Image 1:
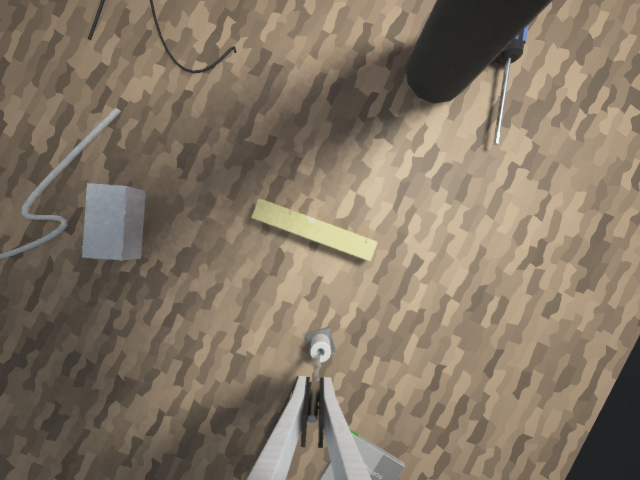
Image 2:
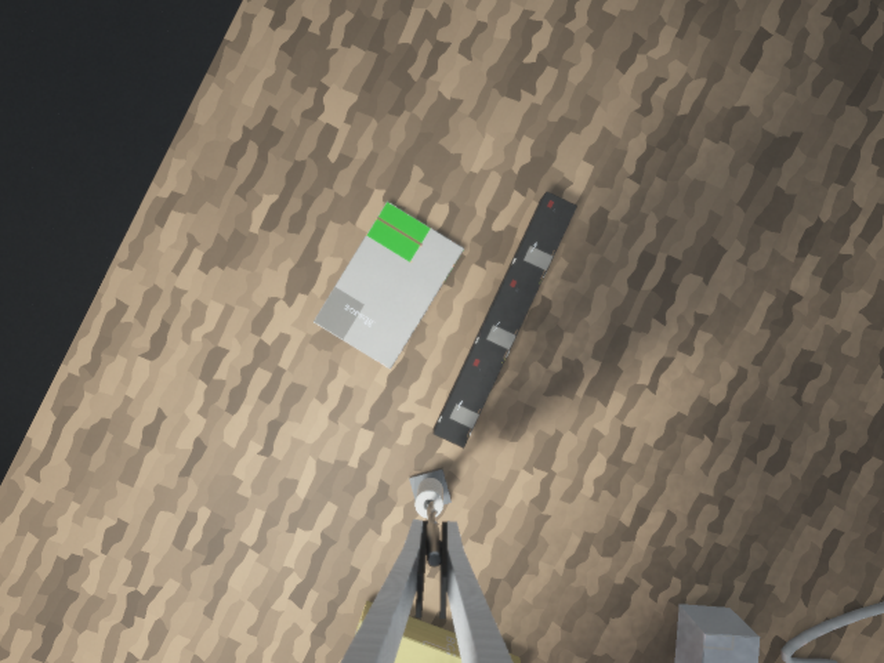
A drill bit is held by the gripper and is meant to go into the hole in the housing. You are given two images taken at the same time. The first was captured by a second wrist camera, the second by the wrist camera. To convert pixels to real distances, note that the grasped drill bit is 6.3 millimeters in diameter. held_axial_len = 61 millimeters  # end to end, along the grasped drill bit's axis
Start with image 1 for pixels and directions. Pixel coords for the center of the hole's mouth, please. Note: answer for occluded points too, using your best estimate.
(320, 352)
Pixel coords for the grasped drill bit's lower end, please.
(318, 355)
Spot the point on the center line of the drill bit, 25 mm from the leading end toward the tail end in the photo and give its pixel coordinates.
(316, 376)
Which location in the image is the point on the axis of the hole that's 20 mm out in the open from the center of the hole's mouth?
(320, 364)
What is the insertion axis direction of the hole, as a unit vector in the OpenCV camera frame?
[0.00, 0.00, 1.00]
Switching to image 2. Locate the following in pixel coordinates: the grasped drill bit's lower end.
(431, 503)
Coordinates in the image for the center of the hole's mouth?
(429, 504)
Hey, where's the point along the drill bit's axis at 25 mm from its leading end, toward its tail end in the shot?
(432, 521)
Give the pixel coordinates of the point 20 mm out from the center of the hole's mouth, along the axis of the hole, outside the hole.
(427, 523)
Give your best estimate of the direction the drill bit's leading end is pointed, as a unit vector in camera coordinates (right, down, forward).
[-0.05, 0.12, 0.99]
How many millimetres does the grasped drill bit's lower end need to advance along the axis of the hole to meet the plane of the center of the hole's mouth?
2.0 mm
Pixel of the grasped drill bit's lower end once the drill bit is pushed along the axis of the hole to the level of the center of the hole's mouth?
(432, 501)
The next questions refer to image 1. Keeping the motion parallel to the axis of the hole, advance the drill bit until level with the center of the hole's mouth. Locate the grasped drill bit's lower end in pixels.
(318, 354)
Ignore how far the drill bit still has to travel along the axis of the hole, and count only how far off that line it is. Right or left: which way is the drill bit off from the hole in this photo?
It's off to the left.
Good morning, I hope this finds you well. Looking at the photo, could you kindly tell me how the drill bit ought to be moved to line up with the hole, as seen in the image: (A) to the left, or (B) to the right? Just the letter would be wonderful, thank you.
B
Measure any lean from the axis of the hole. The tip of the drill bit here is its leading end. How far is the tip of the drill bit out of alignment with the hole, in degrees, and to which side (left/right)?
2.9 degrees, right
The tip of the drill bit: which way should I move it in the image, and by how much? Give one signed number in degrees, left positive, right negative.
2.9°
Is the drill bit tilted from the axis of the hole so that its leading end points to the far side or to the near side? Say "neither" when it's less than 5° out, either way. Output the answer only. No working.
Near side
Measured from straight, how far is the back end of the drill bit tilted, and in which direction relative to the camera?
7.1°, away from the camera
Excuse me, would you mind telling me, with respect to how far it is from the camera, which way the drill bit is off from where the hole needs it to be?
Too far from the camera
